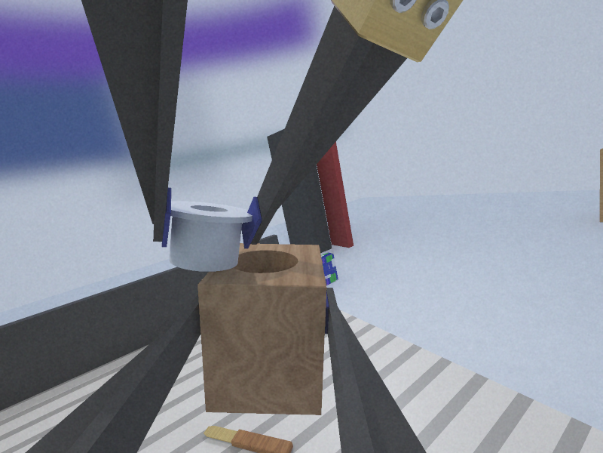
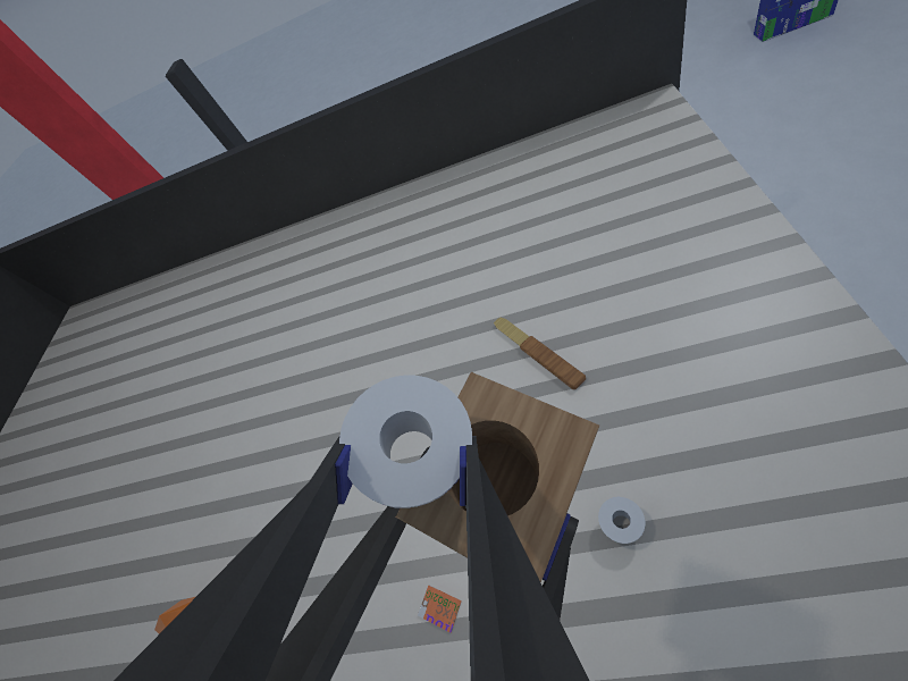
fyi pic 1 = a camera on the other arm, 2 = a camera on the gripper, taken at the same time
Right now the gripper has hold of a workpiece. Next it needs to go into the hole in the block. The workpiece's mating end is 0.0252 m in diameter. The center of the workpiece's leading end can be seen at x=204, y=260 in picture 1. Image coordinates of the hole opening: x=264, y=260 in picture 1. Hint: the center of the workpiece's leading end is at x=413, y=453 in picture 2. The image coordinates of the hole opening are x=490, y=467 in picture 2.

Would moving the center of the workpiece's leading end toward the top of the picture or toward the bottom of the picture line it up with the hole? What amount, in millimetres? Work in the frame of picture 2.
down, 4.1 mm

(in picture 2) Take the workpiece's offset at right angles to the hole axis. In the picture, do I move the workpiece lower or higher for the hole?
Move it lower in the picture.

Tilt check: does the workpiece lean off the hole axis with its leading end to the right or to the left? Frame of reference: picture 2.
left

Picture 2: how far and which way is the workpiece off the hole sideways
22.8 mm left

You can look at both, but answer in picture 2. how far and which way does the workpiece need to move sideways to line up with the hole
22.8 mm right
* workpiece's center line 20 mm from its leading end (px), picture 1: x=209, y=209
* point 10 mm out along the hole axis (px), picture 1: x=263, y=236
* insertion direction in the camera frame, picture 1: [-0.02, 0.98, 0.22]
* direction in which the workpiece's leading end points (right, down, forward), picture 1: [-0.14, 0.98, 0.16]
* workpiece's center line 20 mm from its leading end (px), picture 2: x=406, y=436
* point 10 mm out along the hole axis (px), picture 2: x=487, y=459
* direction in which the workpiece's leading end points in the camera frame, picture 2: [0.00, 0.45, 0.89]
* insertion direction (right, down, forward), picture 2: [0.14, 0.45, 0.88]
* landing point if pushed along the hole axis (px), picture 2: x=414, y=455
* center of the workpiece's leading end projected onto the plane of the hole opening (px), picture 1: x=204, y=264

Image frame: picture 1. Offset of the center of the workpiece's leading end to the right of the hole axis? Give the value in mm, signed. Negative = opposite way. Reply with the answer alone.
-23.1

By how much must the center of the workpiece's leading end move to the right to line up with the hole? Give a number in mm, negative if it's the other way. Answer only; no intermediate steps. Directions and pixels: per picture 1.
23.1
